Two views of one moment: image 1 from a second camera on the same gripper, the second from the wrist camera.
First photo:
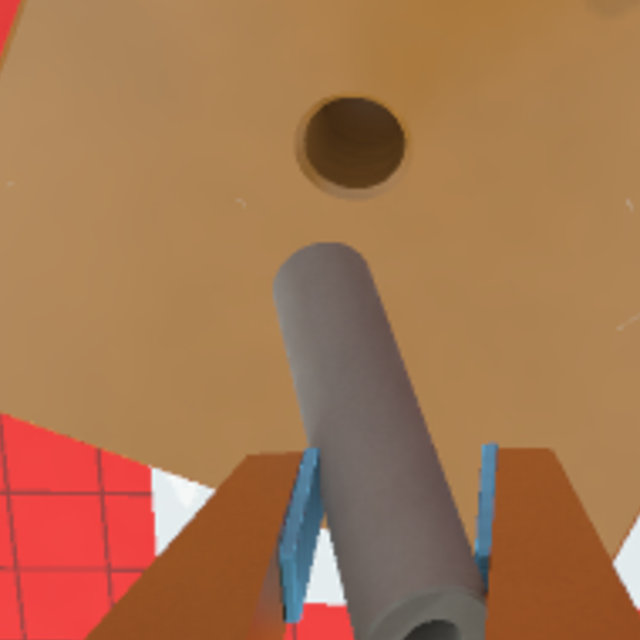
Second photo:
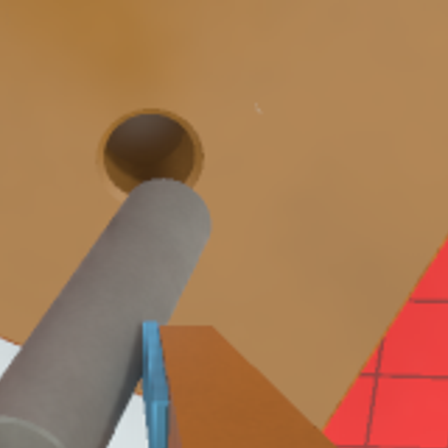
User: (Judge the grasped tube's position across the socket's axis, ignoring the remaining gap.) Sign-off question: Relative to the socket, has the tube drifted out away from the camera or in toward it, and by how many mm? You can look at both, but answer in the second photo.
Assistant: In toward the camera, 3.2 mm
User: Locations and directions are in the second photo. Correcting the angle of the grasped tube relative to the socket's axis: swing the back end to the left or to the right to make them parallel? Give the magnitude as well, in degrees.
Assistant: right, 16 deg
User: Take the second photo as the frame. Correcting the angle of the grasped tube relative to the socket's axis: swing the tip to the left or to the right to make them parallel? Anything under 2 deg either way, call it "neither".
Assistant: left
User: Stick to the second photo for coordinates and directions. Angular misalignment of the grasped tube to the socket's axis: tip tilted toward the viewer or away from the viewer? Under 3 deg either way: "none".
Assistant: away
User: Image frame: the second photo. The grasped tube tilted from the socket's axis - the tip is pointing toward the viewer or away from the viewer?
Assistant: away
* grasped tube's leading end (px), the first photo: [322, 285]
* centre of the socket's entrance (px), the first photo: [353, 147]
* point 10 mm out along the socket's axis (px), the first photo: [343, 179]
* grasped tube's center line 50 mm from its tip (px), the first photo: [409, 574]
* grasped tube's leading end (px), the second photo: [165, 221]
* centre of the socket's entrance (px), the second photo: [149, 159]
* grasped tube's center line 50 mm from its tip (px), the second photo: [45, 425]
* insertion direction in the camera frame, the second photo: [0.00, -0.36, 0.93]
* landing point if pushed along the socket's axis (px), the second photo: [149, 139]
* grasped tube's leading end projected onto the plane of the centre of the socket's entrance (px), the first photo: [355, 168]
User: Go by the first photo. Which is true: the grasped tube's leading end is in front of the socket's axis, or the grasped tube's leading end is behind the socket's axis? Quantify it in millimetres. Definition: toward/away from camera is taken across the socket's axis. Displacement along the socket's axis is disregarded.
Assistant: behind, 3.1 mm
